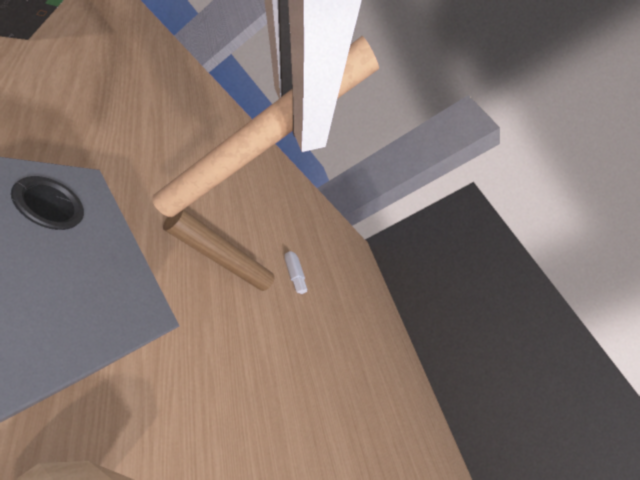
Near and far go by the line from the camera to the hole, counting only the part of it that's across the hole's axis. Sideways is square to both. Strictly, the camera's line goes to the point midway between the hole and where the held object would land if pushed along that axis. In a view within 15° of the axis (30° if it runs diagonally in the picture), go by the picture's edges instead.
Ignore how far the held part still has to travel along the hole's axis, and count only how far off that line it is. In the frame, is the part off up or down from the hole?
down
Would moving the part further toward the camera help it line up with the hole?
Yes
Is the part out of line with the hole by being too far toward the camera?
No
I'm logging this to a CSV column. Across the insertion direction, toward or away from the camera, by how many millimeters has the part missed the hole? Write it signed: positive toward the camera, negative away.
-14.8
